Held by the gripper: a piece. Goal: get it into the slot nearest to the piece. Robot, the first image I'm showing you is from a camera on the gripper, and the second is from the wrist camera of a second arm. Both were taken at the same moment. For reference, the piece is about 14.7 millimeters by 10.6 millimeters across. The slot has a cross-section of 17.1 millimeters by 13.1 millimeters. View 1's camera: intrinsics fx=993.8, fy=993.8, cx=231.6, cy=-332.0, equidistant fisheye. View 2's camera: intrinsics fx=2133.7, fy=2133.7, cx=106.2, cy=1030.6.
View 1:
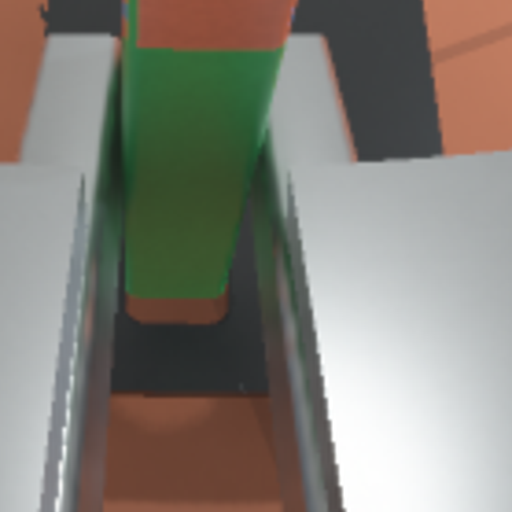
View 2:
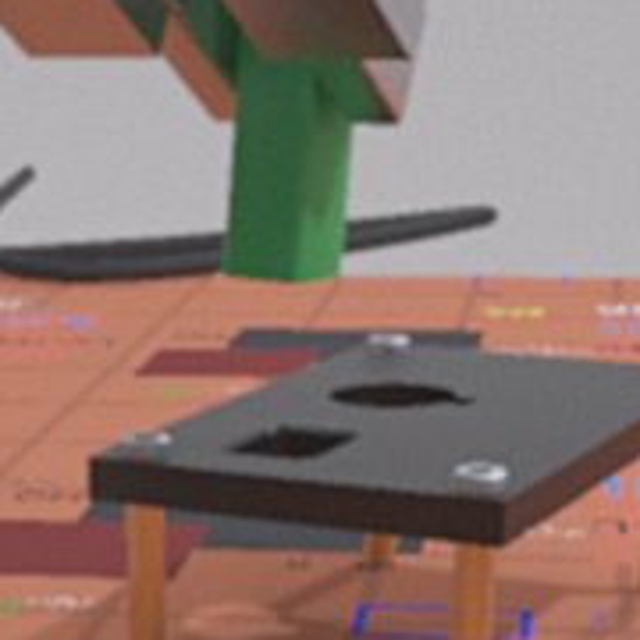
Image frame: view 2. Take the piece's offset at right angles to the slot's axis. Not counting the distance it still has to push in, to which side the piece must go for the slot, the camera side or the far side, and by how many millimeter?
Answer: To the far side, 3 mm.
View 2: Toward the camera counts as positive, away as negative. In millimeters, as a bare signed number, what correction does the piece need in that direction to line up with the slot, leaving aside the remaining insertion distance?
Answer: -3
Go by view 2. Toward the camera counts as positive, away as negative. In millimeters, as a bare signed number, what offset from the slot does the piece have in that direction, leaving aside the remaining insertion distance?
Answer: 3
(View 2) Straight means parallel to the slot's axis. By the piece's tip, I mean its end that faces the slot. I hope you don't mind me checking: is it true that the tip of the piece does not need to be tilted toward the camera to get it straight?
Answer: Yes
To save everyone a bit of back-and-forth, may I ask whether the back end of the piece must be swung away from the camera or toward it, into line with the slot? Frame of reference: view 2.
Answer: Toward
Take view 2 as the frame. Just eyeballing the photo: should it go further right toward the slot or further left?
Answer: It should go further right.
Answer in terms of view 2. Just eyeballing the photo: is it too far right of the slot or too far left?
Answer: It's too far left.
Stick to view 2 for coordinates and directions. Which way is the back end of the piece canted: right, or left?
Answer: It's canted right.
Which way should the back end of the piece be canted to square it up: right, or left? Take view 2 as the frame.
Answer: It should be canted left.
